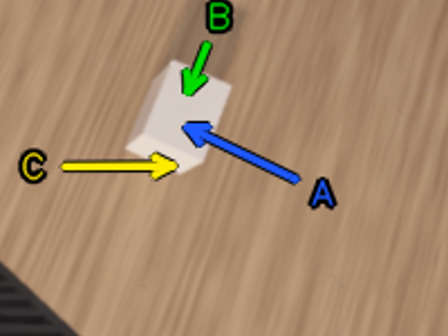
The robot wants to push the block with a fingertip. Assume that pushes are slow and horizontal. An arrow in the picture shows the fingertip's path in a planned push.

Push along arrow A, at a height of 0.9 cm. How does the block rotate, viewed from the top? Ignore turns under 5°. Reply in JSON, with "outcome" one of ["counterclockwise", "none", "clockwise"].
{"outcome": "none"}
